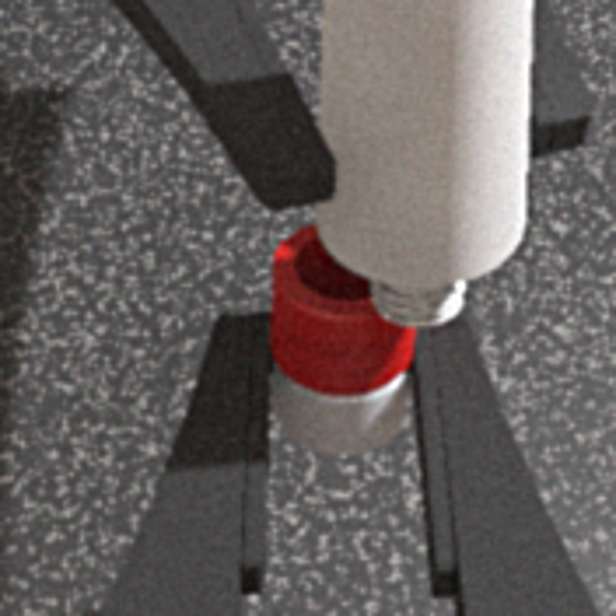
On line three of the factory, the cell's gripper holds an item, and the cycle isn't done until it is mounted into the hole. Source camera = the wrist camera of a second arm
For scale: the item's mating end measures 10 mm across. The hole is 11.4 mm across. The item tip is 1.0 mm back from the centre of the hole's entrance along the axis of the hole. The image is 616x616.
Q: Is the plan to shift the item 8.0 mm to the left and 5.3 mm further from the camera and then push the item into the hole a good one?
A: Not yet. Swing the item's tail end 3° to the right, pivoting on its leading end. Then make that move, and slide it straight in.
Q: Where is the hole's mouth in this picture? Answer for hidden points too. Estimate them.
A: x=345, y=265
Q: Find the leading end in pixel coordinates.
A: x=417, y=296
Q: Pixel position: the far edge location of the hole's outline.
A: x=349, y=231
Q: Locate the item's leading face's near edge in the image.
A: x=415, y=329
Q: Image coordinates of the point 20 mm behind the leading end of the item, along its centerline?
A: x=421, y=150
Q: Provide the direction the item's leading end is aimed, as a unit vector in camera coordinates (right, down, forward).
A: [0.05, 0.68, 0.73]
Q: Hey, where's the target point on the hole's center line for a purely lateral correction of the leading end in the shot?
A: x=346, y=258
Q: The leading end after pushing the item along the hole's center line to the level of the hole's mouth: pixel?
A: x=416, y=303
